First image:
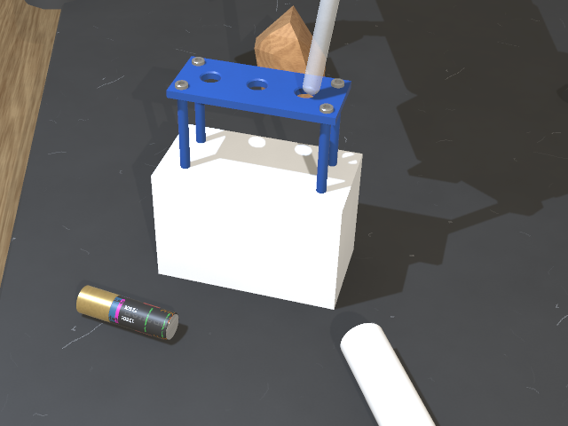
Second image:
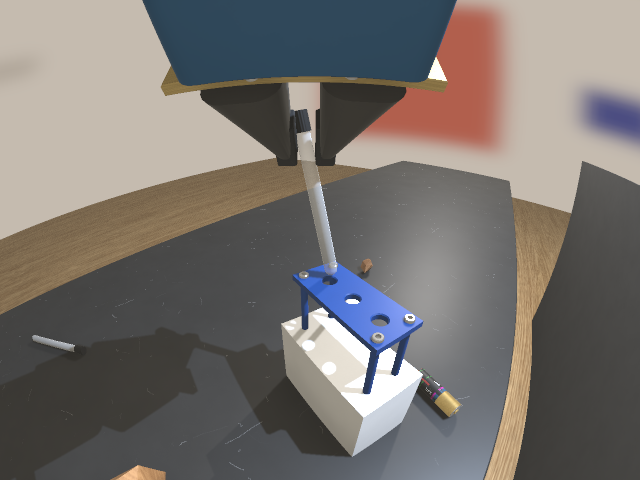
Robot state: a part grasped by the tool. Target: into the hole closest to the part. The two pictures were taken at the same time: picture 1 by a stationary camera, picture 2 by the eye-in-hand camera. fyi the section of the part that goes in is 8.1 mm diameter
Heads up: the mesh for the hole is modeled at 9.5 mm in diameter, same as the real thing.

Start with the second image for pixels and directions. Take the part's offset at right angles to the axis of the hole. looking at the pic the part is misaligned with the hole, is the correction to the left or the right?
to the left
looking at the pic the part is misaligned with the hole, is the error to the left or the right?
to the right
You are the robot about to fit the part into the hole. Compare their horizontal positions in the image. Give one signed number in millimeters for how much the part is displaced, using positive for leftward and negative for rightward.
-1.5 mm
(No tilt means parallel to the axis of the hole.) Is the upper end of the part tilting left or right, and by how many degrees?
Left, 11 degrees
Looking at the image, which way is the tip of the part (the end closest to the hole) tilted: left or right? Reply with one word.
right
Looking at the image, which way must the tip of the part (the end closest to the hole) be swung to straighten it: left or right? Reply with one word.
left
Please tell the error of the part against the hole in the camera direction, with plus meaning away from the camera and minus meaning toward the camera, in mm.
+4.9 mm
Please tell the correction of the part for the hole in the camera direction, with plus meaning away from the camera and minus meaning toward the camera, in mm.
-4.9 mm
